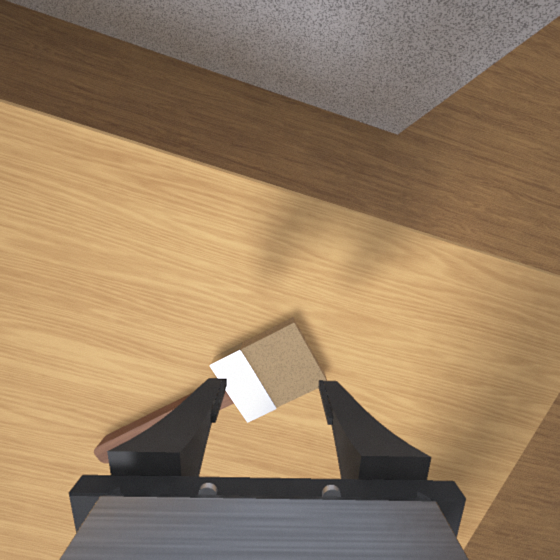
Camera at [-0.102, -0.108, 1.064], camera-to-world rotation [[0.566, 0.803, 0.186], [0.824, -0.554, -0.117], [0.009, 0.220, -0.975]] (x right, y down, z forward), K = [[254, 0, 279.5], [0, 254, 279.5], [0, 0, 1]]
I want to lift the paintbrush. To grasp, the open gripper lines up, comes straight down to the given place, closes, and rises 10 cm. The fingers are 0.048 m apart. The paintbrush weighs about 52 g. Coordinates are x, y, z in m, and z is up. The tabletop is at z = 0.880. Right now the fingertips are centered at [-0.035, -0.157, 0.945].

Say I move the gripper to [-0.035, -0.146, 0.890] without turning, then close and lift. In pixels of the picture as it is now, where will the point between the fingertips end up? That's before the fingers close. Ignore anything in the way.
[285, 329]

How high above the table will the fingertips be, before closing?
0.010 m

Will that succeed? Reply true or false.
false

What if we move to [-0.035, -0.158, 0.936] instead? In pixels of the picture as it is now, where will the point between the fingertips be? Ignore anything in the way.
[271, 373]

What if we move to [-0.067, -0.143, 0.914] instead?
[262, 303]
